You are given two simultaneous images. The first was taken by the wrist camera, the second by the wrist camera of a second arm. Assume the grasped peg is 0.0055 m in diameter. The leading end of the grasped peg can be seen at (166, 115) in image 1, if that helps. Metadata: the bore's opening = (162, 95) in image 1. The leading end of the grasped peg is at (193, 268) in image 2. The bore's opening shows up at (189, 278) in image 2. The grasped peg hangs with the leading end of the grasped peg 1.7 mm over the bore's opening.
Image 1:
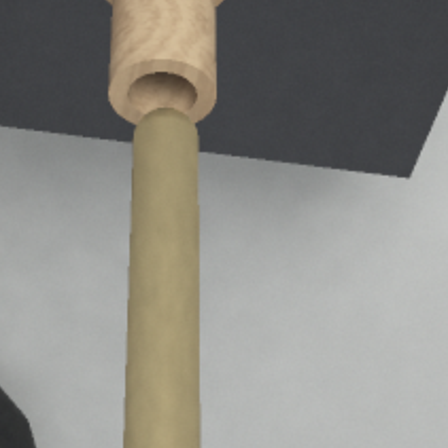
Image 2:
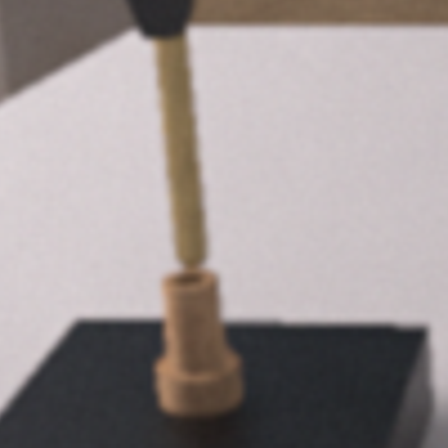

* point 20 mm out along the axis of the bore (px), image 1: (159, 294)
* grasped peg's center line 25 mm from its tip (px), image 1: (162, 376)
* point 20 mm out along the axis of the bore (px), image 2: (177, 159)
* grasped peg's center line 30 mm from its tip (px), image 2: (175, 87)
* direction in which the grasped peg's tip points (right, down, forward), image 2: [0.12, 0.95, 0.31]
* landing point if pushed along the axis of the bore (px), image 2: (194, 277)
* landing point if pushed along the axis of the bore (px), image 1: (166, 100)
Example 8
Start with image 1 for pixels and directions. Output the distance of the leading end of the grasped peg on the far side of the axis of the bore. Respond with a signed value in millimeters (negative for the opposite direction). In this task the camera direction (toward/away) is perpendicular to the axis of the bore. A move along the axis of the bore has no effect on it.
+0.7
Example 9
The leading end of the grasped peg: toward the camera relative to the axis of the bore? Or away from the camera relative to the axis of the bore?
away
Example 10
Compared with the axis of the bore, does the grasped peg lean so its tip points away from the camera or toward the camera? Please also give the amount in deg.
0°
